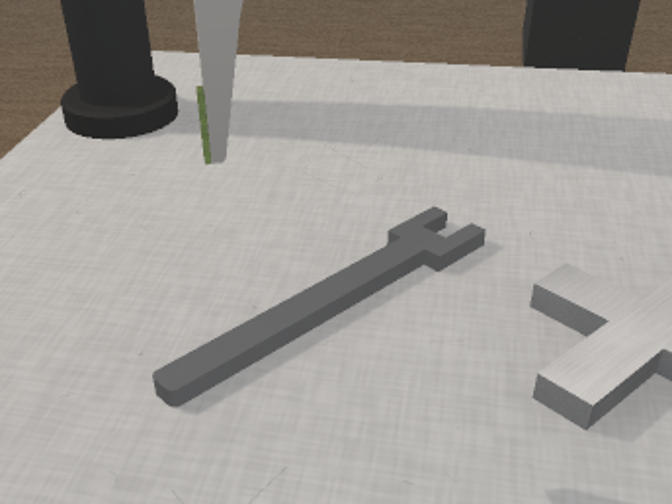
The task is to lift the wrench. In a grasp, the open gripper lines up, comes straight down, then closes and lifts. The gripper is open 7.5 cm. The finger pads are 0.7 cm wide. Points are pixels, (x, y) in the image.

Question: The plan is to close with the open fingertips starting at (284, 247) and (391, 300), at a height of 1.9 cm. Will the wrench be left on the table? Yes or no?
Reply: Yes
